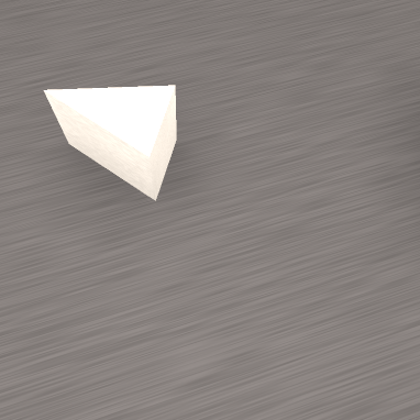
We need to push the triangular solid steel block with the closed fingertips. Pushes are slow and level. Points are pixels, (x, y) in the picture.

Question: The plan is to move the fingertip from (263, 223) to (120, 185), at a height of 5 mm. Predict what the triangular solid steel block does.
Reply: It slides, and turns clockwise by about 40° (seen from above).

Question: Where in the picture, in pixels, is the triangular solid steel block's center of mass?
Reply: (128, 137)

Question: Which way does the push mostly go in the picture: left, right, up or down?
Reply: left
